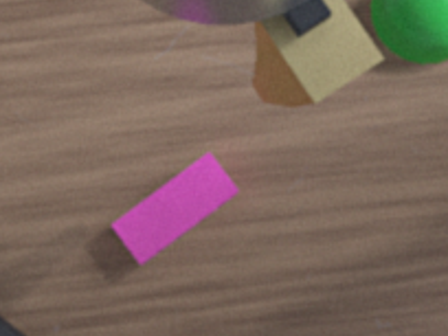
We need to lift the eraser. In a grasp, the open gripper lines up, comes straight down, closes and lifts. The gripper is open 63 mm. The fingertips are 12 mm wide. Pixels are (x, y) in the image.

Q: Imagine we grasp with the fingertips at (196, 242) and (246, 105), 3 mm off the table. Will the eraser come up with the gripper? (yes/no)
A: no
